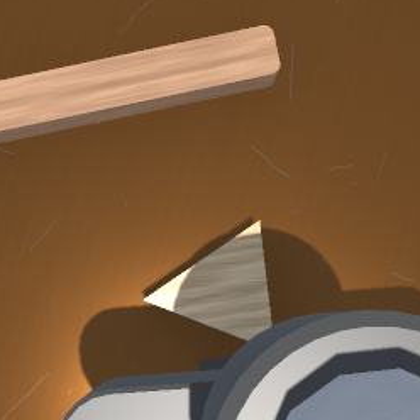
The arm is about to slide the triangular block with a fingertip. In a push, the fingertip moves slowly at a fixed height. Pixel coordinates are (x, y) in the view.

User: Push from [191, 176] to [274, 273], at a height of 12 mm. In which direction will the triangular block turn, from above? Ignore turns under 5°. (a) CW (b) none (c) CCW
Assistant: a
